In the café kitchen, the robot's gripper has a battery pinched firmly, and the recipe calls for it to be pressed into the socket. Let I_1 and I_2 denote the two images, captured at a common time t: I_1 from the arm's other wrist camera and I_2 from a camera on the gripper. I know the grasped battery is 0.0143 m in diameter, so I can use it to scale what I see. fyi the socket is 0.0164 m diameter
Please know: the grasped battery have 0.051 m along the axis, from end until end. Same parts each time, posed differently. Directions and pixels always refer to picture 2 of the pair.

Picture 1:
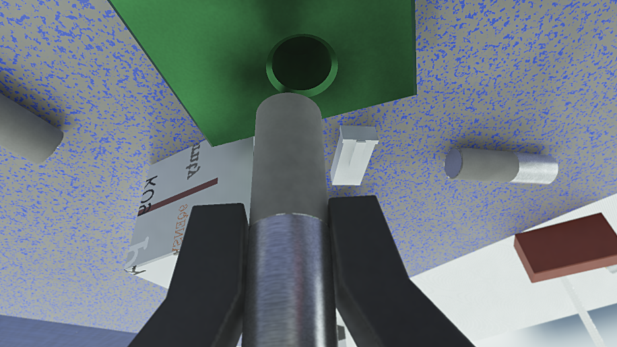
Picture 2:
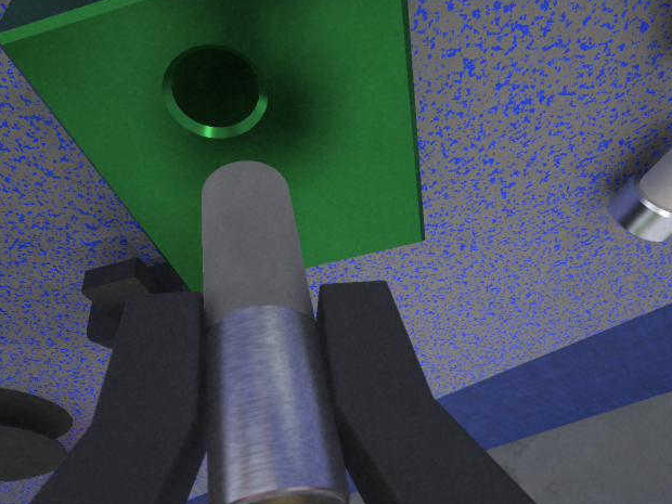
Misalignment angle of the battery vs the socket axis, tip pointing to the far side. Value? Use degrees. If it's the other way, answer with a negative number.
4.2

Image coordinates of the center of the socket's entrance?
[216, 95]

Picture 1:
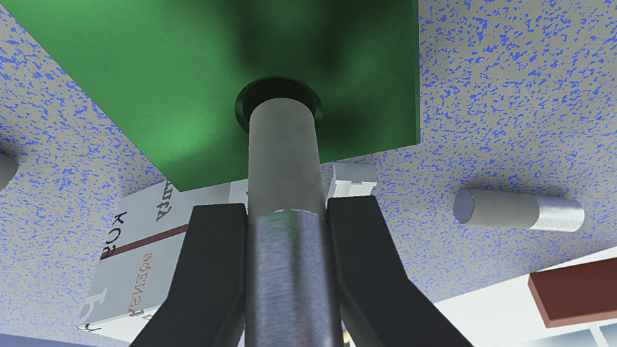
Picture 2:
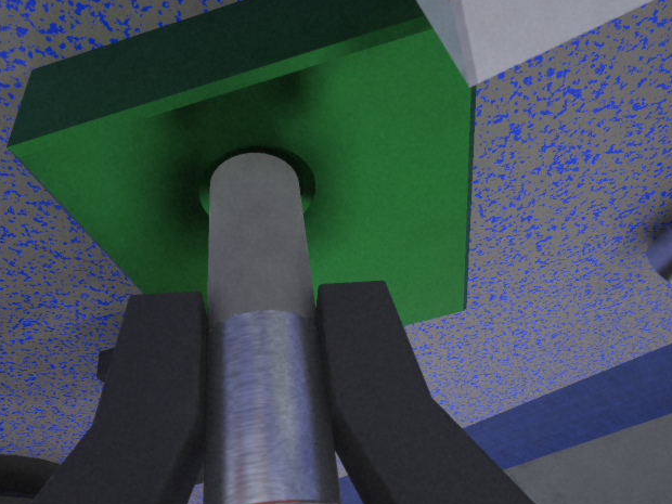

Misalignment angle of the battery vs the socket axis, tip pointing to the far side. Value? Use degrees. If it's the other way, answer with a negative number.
0.0

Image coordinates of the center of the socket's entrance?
[258, 192]

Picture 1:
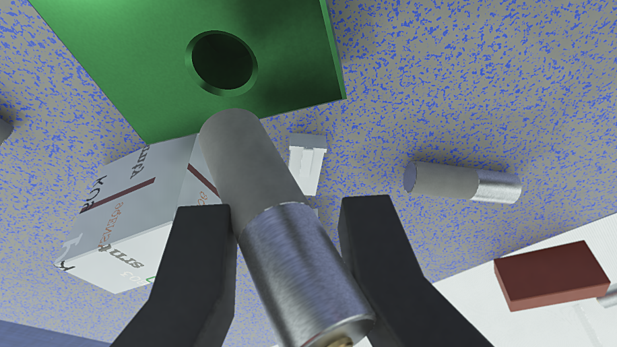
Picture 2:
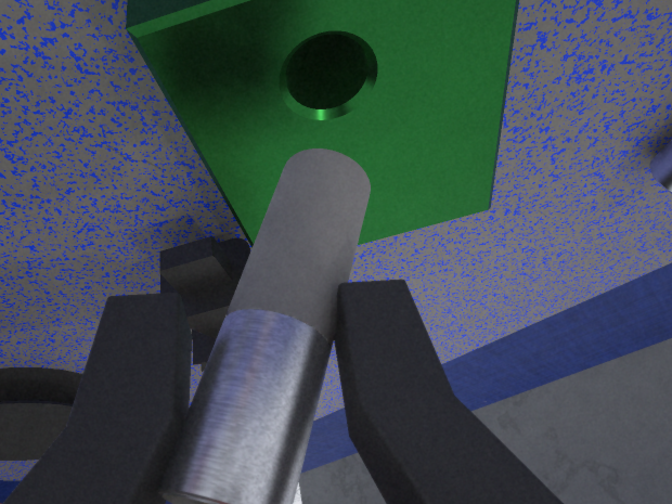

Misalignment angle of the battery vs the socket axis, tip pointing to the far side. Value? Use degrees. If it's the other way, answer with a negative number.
6.9

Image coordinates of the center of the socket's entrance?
[328, 79]

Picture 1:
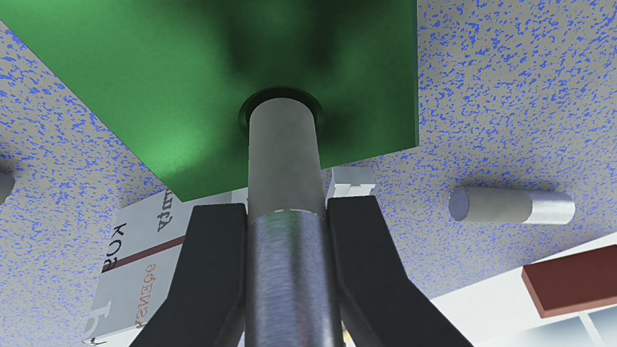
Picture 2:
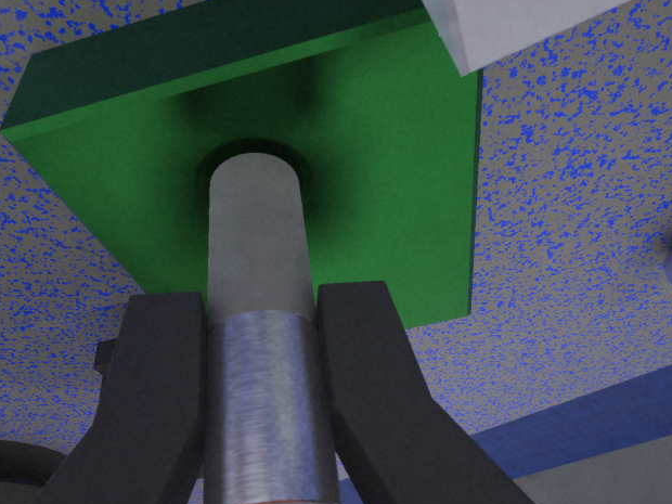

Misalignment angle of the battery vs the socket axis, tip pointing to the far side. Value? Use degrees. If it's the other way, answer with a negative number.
0.0

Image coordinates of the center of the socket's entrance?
[254, 186]
